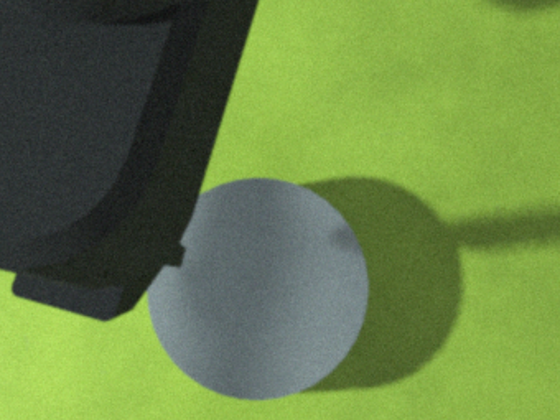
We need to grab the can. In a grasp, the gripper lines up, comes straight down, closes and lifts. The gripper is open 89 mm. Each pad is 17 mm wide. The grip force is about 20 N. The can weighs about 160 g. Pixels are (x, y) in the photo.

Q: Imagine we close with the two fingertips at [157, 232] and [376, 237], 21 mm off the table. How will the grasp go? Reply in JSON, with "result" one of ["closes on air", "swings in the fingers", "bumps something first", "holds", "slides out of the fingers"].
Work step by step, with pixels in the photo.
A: Way in: clear.
The fingers overlap it by 14 mm from their tips.
Width at the pads: 79 mm
Once gripped, the pads press on it about 20° from head-on.
Weight: about 160 g
Center of mass: [259, 289], 21 mm horizontally from the middle of where it's gripped
The pads can hold that.
Answer: {"result": "holds"}
